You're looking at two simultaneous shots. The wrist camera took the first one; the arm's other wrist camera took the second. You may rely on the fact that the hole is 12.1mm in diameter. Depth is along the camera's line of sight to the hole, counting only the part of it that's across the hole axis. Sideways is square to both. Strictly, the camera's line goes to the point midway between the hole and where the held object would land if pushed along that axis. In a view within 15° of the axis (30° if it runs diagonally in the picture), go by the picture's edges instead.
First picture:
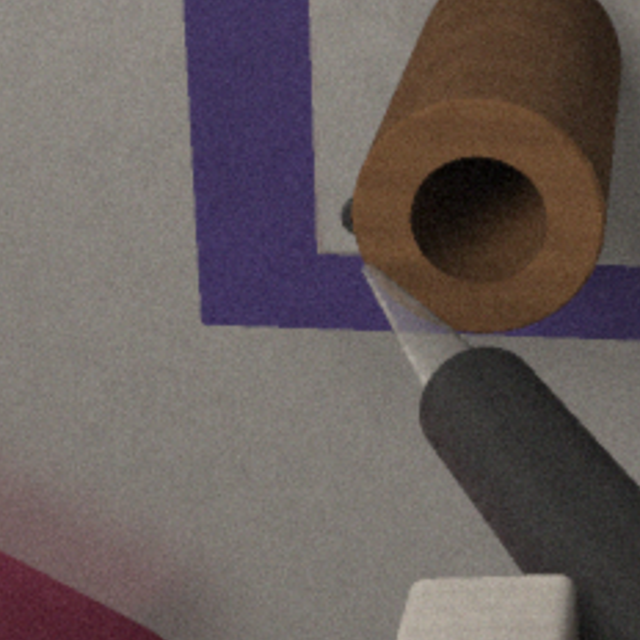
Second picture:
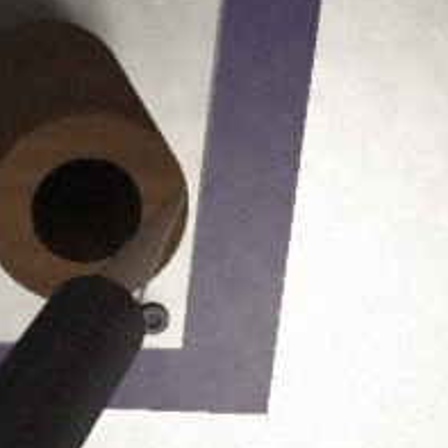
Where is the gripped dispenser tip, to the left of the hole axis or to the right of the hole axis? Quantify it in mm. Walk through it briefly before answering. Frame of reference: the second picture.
Tip at x=179, y=196, hole at x=86, y=211
Gap along the axis ≈ 3.9 mm
Pushed straight in, it lands at x=173, y=185
Its miss has a component of 89.4 px to the right
Scale that way ≈ 9.33 px/mm
Offset = 89.4 / 9.33 = 9.6 mm
Final answer: Right, 9.6 mm

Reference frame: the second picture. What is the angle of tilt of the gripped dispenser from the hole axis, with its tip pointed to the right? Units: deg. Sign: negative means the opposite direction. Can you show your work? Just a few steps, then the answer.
Tip at x=179, y=196
50 mm back along its center line: x=32, y=417
If it were straight, that would be at x=295, y=403
The difference has a component of 245.6 px to the left
At about 13.0 px/mm, that's 245.6 / 13.0 = 18.9 mm
Its back end leans asin(18.9 / 50) = 22° that way, so its tip points to the right
Final answer: 22
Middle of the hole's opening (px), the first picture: x=478, y=220
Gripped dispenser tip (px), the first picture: x=369, y=269
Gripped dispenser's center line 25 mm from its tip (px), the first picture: x=452, y=371
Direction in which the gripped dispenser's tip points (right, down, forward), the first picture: [-0.41, -0.29, 0.87]
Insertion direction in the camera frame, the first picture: [-0.02, -0.38, 0.93]
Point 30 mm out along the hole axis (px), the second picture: x=126, y=318
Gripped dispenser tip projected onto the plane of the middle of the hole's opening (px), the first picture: x=376, y=251
